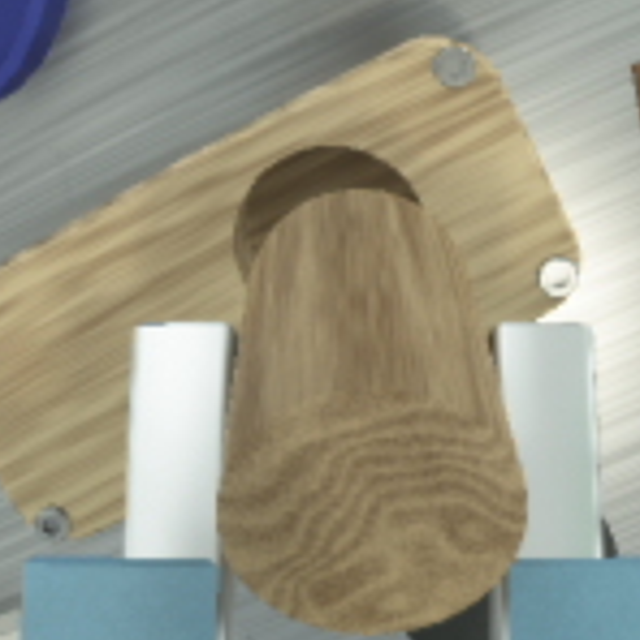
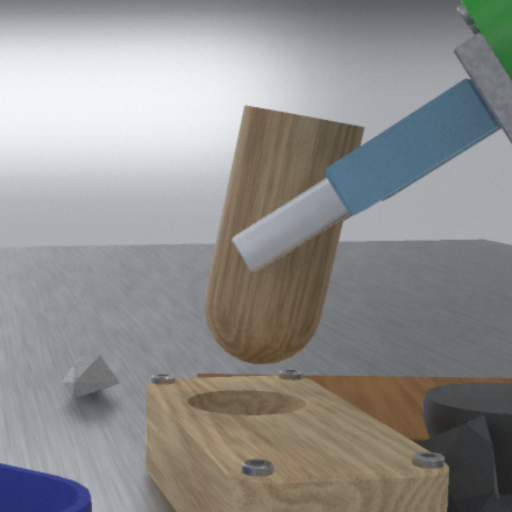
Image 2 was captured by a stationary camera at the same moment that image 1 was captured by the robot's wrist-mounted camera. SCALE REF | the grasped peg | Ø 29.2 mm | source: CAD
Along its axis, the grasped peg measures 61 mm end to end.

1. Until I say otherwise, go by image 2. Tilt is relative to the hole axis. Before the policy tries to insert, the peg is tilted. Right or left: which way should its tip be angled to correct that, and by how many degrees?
Right, 11 degrees

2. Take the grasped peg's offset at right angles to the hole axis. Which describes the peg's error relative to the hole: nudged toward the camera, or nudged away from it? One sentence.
It's nudged away from the camera.

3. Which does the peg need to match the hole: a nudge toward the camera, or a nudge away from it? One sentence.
It needs a nudge toward the camera.

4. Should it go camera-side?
Yes.

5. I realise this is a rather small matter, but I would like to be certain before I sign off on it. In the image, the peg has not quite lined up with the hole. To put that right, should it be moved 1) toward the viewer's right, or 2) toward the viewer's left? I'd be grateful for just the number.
2

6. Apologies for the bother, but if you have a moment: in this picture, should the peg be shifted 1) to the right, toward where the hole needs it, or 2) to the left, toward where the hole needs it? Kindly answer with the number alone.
2

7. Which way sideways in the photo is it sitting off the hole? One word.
right
